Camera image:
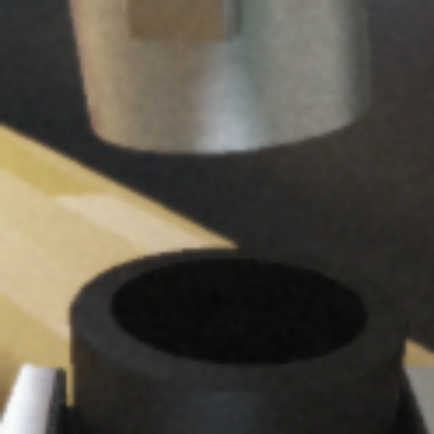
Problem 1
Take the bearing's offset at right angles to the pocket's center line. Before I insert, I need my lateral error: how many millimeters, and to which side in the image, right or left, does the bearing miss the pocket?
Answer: 1.8 mm, left
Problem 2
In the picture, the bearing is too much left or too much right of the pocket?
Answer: Too much left
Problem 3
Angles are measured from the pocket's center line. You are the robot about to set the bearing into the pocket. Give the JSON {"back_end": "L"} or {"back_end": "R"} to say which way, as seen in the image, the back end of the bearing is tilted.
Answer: {"back_end": "L"}
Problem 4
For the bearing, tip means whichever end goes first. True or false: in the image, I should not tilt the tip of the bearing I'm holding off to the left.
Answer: False
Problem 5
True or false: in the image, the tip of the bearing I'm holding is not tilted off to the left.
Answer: True
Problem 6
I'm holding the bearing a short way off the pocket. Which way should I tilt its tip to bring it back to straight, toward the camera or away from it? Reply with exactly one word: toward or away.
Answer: toward
